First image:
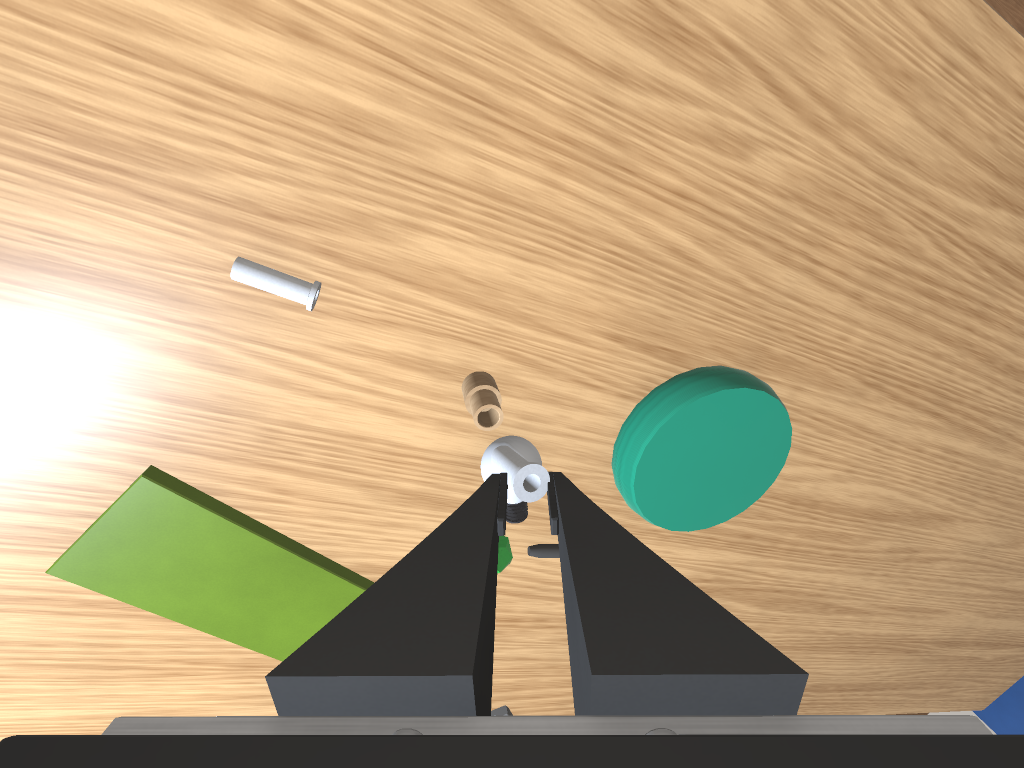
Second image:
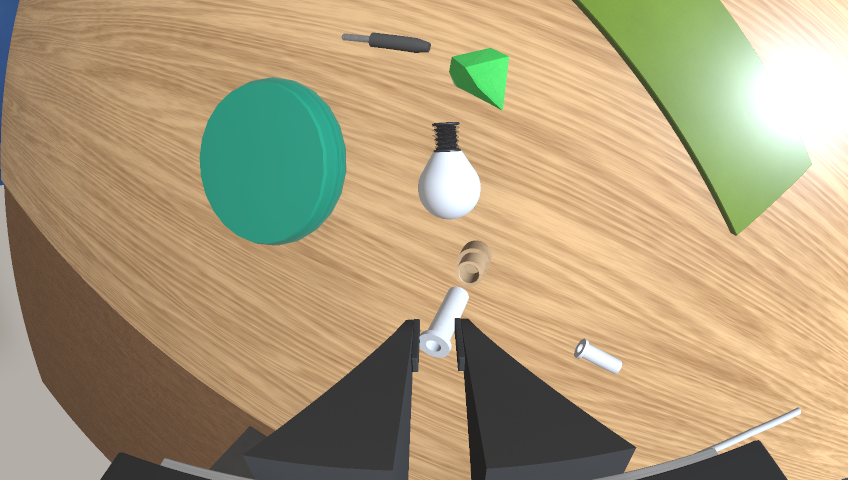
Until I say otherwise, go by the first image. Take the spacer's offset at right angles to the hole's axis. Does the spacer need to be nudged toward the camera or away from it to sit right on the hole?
Toward it
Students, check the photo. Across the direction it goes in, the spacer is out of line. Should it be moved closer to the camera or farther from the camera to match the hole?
Closer
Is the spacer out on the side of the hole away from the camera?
Yes
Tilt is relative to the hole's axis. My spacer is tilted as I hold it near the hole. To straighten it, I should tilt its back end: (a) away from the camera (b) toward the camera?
a
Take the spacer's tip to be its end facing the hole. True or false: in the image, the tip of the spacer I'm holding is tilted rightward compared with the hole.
False
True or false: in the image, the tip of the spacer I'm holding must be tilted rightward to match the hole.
True
